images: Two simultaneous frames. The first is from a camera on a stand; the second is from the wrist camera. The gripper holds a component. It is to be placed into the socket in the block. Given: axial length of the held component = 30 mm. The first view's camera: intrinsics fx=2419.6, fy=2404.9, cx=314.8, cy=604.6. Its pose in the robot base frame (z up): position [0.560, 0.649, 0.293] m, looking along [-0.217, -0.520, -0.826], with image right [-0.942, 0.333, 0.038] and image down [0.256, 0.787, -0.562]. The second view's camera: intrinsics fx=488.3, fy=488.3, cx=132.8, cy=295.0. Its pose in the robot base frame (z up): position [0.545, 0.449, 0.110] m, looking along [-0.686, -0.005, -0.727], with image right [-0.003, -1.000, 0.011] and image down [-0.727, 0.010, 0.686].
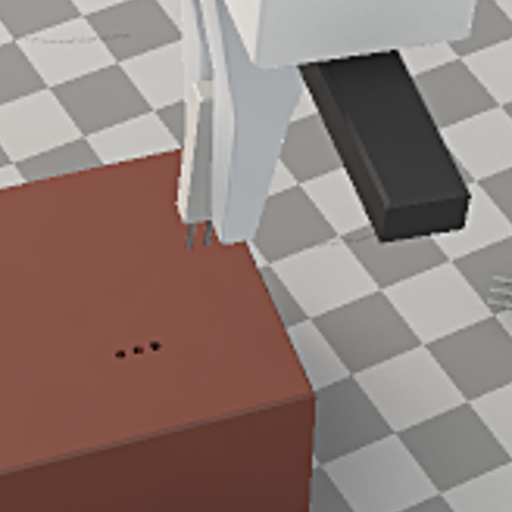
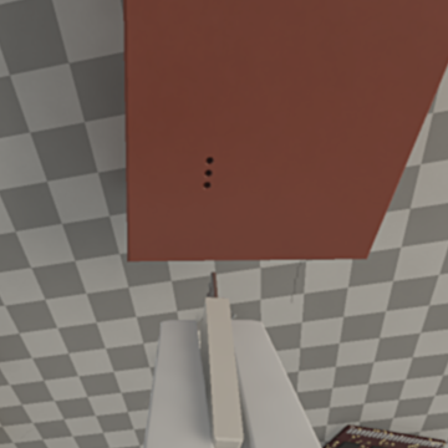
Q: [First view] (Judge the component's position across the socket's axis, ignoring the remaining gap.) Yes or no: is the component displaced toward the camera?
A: No
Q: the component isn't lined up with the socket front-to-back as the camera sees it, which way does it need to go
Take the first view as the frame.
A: forward, toward the camera
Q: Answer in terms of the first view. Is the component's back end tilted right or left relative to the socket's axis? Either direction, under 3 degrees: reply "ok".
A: Right
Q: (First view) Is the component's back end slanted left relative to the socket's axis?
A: No
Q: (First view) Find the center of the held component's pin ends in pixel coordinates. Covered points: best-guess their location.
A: (206, 243)
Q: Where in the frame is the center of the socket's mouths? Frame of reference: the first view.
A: (138, 349)
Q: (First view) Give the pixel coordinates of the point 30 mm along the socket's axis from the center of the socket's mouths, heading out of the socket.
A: (133, 202)
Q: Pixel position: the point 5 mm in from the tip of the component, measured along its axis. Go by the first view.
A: (210, 219)
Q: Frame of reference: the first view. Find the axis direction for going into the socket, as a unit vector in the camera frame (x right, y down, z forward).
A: [-0.04, 0.56, 0.83]
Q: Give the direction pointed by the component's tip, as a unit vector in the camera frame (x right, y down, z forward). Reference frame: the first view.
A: [-0.13, 0.53, 0.84]
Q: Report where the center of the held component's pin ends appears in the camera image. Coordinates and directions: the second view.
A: (211, 284)
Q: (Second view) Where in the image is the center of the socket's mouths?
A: (208, 173)
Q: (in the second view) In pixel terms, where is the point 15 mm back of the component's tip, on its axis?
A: (216, 356)
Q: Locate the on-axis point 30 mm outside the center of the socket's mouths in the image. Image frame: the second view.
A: (234, 280)
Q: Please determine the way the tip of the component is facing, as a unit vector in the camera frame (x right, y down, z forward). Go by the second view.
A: [0.05, -0.74, 0.67]
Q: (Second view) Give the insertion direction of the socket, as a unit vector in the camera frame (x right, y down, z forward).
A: [-0.01, -0.69, 0.73]
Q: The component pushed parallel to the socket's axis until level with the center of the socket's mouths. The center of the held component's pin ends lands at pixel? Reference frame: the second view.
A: (198, 218)
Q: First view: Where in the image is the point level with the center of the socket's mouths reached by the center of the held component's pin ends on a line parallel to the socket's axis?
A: (206, 338)
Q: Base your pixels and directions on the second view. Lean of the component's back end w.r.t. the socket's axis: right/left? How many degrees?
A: 4.8 degrees left
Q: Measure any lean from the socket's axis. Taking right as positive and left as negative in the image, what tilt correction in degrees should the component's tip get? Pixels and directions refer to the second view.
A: -4.8°
